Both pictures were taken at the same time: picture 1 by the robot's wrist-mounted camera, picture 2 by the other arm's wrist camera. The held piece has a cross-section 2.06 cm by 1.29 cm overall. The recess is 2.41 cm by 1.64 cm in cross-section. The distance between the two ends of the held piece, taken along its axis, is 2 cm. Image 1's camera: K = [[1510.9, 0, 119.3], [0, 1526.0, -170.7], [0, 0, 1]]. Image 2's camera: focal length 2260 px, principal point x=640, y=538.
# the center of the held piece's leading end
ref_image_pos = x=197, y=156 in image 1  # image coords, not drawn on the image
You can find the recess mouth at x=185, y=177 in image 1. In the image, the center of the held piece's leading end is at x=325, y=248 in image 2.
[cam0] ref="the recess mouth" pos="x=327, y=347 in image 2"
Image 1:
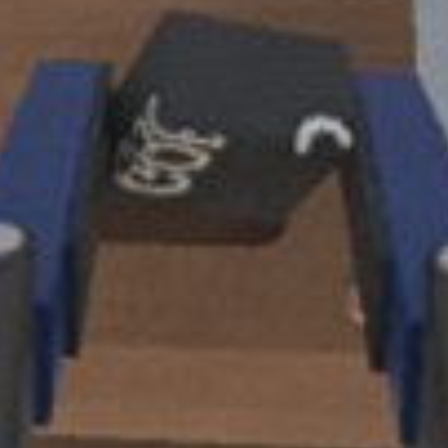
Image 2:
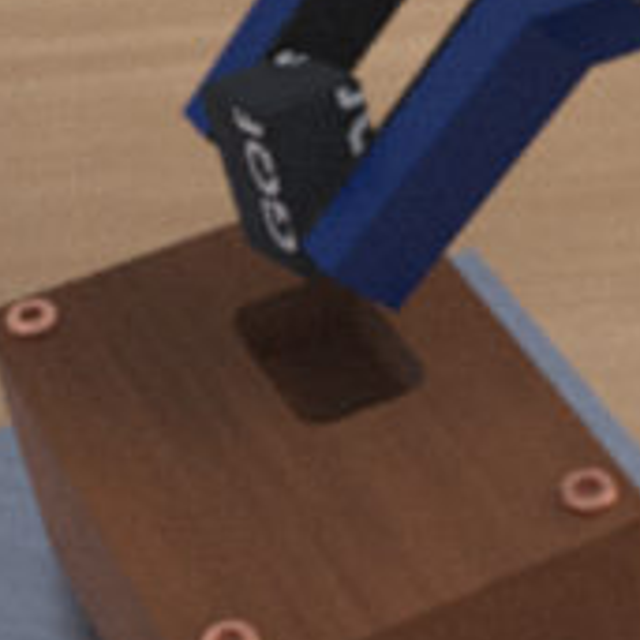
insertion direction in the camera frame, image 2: [0.02, 0.68, 0.73]
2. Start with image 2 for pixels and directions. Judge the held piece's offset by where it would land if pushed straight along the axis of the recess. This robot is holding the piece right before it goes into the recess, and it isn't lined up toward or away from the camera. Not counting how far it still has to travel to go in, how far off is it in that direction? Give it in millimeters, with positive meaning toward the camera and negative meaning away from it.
-3.4 mm
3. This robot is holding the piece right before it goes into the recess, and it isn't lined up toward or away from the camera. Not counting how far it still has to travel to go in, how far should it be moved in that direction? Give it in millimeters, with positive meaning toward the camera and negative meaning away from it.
+3.4 mm
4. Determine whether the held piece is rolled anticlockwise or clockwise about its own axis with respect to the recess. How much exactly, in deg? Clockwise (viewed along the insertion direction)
anticlockwise, 1°
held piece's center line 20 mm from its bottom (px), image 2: x=276, y=81
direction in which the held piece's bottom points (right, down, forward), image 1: [-0.26, 0.54, 0.80]
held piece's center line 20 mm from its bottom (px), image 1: x=258, y=80
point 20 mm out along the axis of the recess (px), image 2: x=305, y=213
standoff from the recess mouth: 11.9 mm
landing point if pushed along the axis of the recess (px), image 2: x=337, y=326
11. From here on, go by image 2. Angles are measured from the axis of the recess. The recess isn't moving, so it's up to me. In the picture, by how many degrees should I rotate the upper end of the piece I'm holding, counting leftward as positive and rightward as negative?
-7°
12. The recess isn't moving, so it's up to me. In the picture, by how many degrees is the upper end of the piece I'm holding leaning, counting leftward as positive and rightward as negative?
7°
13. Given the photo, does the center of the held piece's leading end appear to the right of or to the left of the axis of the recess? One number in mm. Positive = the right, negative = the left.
+1.6
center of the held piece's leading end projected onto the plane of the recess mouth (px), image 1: x=207, y=199
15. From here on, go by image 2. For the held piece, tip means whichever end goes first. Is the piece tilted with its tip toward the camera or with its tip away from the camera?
It's tilted 22° with its tip toward the camera.
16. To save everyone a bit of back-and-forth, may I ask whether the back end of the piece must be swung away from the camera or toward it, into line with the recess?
Toward
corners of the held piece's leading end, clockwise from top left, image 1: x=117, y=95, x=278, y=123, x=278, y=218, x=111, y=192
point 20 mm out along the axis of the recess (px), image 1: x=167, y=100
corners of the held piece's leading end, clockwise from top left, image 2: x=254, y=248, x=339, y=217, x=401, y=249, x=311, y=283
